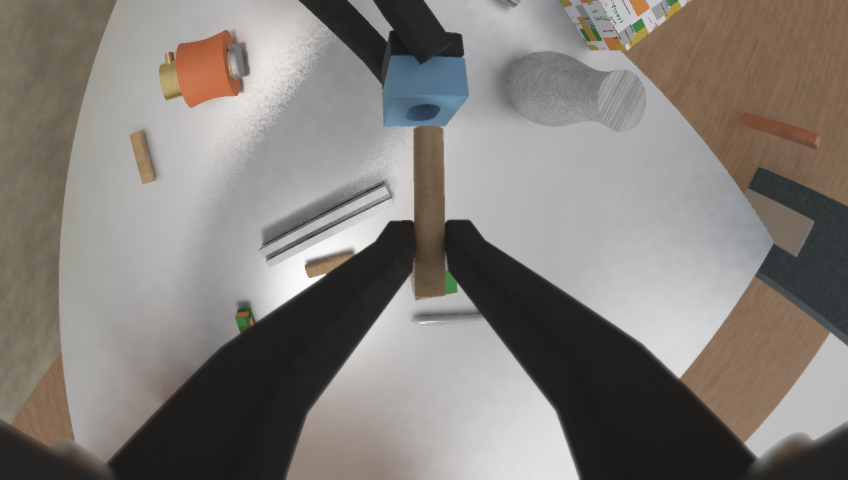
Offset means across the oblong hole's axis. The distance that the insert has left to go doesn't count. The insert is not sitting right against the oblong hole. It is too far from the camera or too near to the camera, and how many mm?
Too near to the camera, by 4.5 mm.

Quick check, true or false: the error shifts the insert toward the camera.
True

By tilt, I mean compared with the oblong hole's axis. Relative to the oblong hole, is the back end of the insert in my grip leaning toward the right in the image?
No

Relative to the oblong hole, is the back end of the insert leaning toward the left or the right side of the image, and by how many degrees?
Toward the left side, 3 degrees

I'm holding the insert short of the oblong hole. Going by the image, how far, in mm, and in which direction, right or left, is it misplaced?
1.5 mm, right

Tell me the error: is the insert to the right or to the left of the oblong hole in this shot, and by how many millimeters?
To the right, 1.5 millimeters

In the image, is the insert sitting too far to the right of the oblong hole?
Yes
